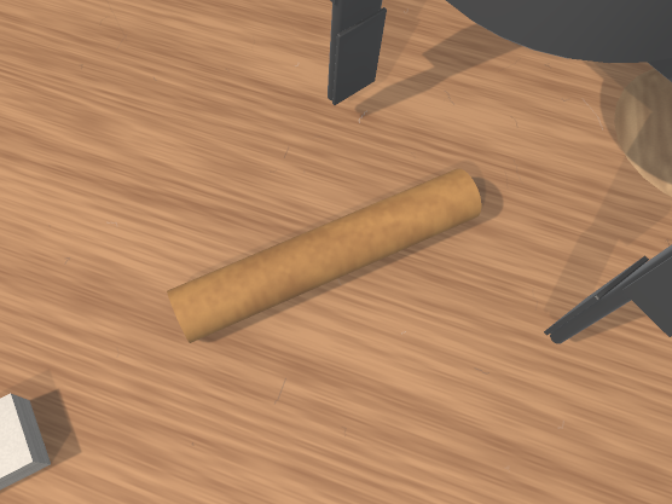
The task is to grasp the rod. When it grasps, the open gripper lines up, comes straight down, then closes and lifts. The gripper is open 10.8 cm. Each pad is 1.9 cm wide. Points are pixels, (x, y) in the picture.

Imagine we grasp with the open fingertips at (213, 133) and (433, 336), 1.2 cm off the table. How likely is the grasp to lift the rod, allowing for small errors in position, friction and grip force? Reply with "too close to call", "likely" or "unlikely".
too close to call
